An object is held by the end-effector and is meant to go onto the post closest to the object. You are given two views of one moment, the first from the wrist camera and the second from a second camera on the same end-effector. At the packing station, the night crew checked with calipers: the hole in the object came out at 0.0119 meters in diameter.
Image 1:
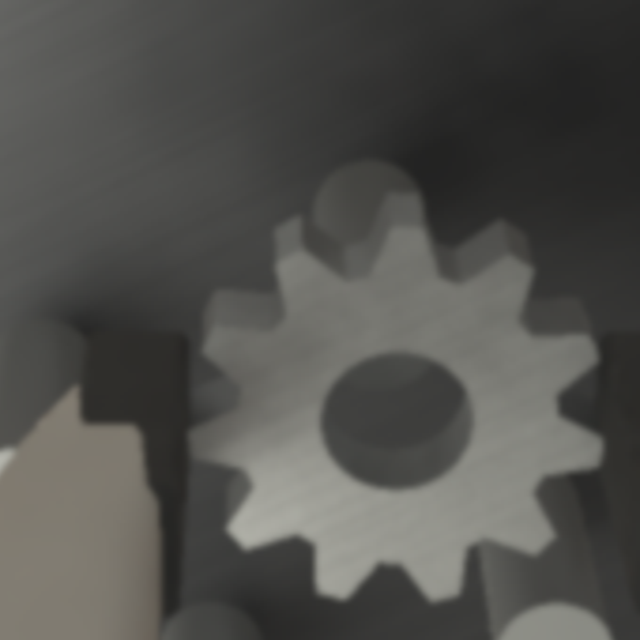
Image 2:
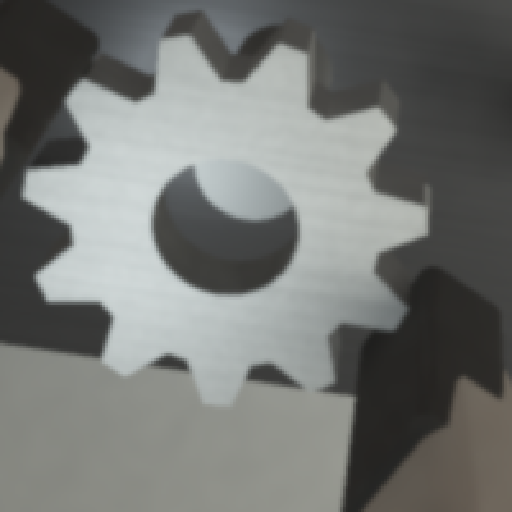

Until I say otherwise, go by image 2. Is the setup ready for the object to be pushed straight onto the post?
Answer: Yes. It's lined up and straight, so slide it straight on.
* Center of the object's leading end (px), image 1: (393, 382)
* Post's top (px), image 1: (380, 334)
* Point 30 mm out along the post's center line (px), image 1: (396, 504)
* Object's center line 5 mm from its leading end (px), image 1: (395, 409)
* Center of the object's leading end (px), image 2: (236, 195)
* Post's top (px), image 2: (252, 166)
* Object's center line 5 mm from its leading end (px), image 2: (228, 218)
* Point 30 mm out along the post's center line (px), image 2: (205, 313)
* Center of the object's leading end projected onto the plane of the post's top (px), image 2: (248, 159)
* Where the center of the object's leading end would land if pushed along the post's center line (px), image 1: (388, 338)
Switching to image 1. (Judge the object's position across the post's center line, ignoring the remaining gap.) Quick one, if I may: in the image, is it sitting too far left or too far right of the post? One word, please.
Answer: right
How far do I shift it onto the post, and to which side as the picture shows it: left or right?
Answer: 0.6 mm to the left
